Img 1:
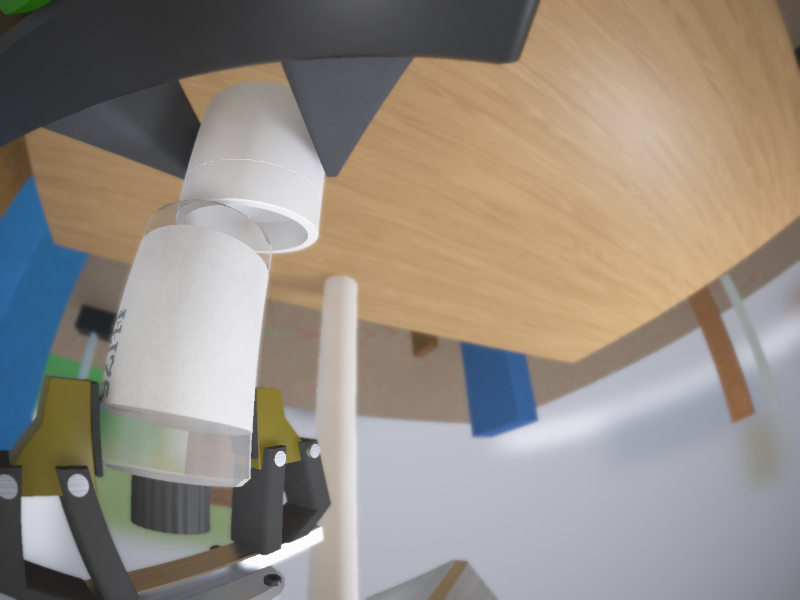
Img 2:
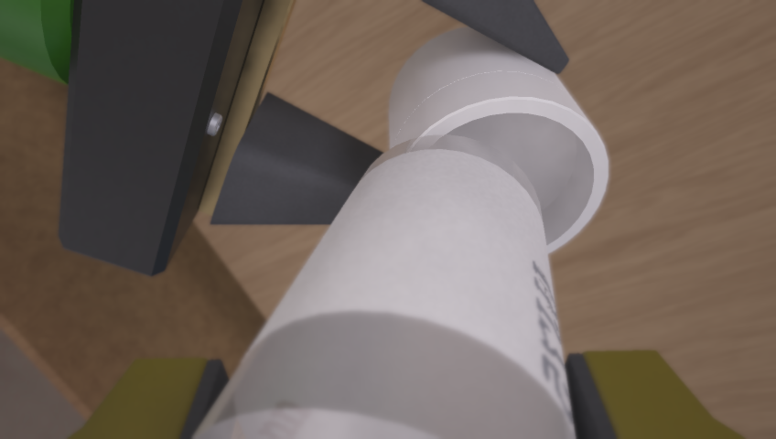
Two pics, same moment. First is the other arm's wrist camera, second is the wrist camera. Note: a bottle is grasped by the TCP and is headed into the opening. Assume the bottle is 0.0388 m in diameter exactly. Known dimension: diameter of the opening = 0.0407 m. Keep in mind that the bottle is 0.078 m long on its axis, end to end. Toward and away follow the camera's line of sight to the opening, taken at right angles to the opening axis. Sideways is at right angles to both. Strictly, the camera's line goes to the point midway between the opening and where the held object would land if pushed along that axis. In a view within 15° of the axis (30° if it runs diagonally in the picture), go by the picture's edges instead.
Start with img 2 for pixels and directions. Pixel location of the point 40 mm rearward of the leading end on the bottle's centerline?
(412, 361)
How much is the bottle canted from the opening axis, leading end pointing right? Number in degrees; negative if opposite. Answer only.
+9.5
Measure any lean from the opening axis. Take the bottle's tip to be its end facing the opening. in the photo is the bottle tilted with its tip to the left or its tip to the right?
right
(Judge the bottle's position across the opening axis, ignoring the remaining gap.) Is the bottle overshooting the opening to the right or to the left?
left
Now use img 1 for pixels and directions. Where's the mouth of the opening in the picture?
(245, 231)
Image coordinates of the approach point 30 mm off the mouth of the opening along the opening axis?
(235, 326)
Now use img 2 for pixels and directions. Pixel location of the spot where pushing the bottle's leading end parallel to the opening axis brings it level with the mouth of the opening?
(441, 202)
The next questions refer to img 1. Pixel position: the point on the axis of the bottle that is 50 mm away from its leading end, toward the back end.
(175, 412)
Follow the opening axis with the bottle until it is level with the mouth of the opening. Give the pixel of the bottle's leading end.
(213, 219)
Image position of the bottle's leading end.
(210, 239)
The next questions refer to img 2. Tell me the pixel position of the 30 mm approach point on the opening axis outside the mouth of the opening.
(532, 305)
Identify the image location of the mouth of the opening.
(498, 197)
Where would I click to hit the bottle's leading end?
(444, 220)
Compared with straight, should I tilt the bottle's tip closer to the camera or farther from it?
Closer to the camera.
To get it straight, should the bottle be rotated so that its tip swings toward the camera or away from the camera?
Toward the camera
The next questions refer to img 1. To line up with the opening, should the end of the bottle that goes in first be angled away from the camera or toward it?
toward
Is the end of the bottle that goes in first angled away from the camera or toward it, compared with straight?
away
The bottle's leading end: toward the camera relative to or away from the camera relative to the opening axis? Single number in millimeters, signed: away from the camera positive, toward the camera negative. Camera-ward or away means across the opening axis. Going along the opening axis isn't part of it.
-6.0
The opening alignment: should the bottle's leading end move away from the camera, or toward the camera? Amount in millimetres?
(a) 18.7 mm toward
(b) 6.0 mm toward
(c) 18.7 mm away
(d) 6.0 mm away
d
